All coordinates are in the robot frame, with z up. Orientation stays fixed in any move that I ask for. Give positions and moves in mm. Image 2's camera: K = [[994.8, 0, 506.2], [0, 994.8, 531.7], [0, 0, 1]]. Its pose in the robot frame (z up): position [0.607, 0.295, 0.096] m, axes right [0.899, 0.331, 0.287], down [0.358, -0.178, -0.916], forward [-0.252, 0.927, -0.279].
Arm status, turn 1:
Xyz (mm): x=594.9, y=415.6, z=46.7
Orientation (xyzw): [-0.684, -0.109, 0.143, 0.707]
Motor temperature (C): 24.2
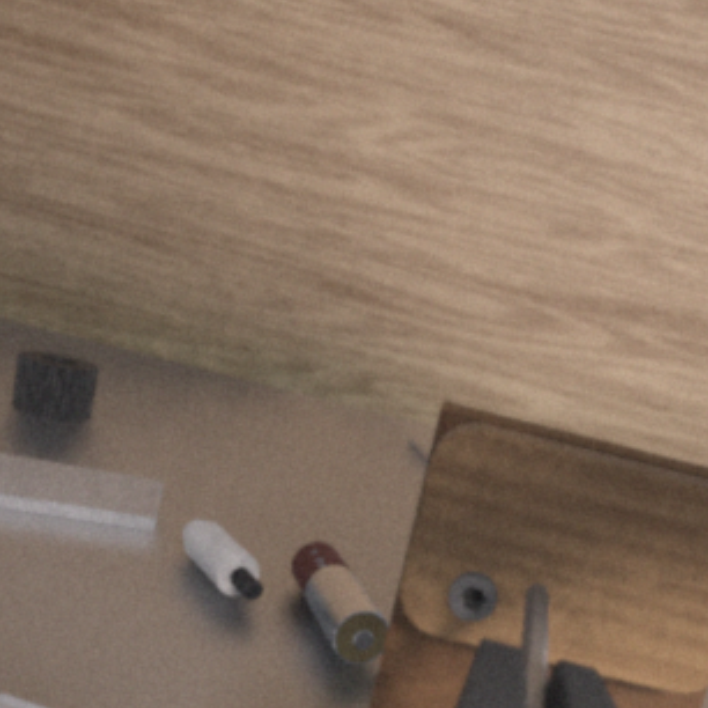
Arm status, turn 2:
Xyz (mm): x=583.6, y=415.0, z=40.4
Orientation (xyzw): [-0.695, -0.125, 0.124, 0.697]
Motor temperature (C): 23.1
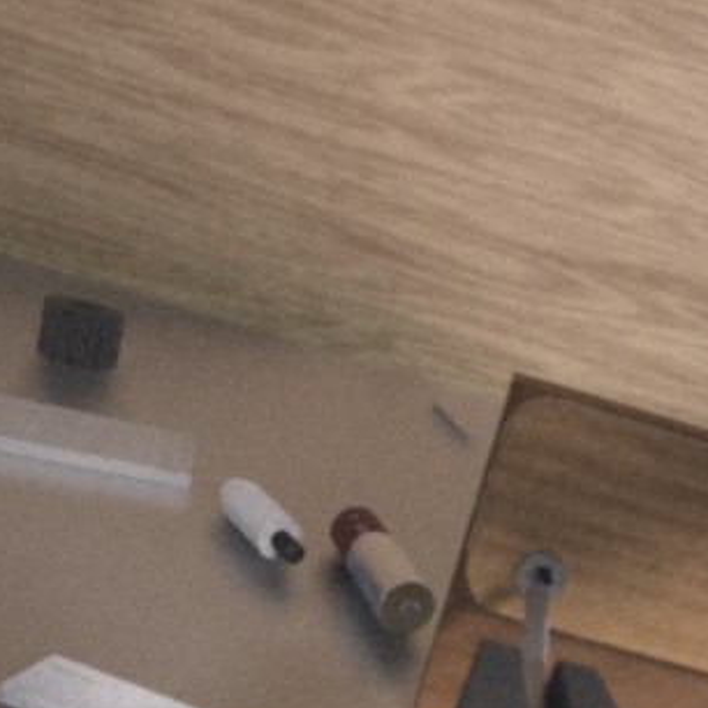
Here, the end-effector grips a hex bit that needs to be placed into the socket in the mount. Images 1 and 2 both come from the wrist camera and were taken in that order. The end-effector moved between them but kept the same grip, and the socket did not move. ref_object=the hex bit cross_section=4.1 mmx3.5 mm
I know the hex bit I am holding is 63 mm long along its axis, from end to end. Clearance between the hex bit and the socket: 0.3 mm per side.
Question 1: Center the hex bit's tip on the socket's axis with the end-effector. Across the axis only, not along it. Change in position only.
x=0.9, y=0.3, z=-0.1
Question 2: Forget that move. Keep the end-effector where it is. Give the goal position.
x=583.6, y=415.0, z=40.4
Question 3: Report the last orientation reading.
[-0.695, -0.125, 0.124, 0.697]
